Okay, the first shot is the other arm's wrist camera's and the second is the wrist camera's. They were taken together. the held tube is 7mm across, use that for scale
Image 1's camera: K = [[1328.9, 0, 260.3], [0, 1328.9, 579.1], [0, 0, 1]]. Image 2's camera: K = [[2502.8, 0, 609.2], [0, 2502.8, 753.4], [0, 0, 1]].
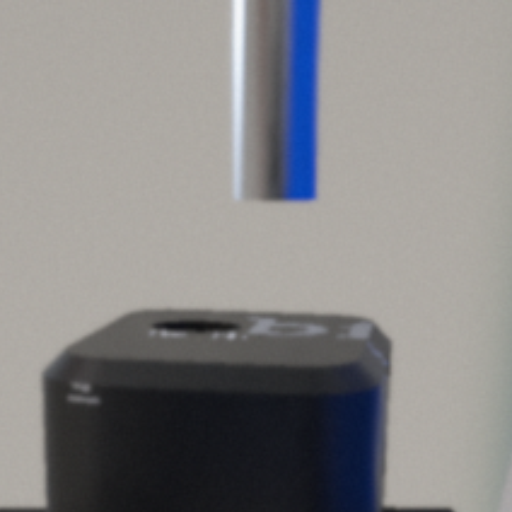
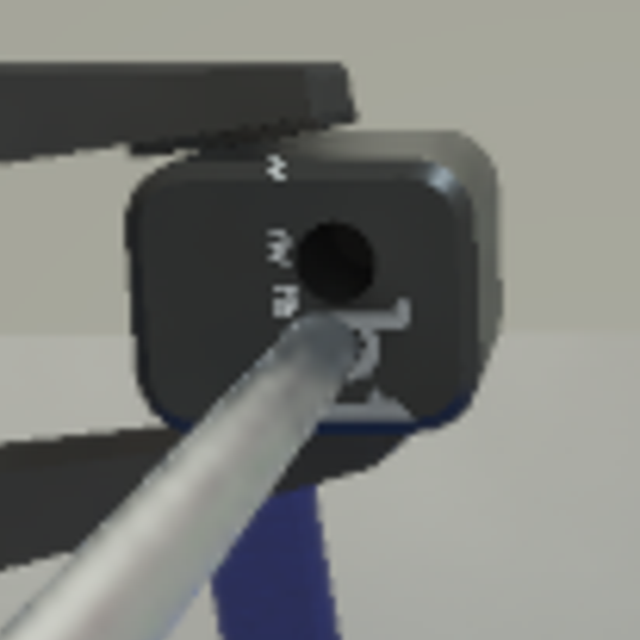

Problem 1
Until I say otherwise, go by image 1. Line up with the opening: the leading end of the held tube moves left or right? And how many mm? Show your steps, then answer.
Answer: Tip at (275, 199), opening at (196, 326)
Gap along the axis ≈ 10.8 mm
Pushed straight in, it lands at (272, 329)
Its miss has a component of 76.1 px right
Scale that way ≈ 11.56 px/mm
Offset = 76.1 / 11.56 = 6.6 mm
So: 6.6 mm left

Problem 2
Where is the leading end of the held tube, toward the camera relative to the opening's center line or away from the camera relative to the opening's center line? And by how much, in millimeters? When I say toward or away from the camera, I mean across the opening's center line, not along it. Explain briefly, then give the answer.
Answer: Tip at (275, 199), opening at (196, 326)
Gap along the axis ≈ 10.8 mm
Pushed straight in, it lands at (272, 329)
Its miss has a component of 2.2 px toward the camera
Scale that way ≈ 1.6 px/mm
Offset = 2.2 / 1.6 = 1.4 mm
So: 1.4 mm toward

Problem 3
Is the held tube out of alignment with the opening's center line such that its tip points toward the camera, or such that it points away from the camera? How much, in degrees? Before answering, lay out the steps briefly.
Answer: If it were straight, the held tube would be seen about 87° from end-on
It's seen about 88° from end-on
Its rear end leans 88 - 87 = 1° away from the camera, so its tip points toward the camera
So: 1° toward
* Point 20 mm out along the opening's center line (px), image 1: (197, 80)
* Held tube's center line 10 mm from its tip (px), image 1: (277, 71)
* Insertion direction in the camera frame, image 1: [-0.02, 0.95, 0.32]
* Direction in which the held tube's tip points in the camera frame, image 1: [-0.01, 0.95, 0.32]
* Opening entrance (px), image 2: (335, 263)
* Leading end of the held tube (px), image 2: (321, 351)
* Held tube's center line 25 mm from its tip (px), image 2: (284, 395)
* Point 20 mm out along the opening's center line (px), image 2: (309, 290)
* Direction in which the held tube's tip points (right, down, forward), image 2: [0.01, -0.30, 0.95]
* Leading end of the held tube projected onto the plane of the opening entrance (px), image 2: (334, 333)
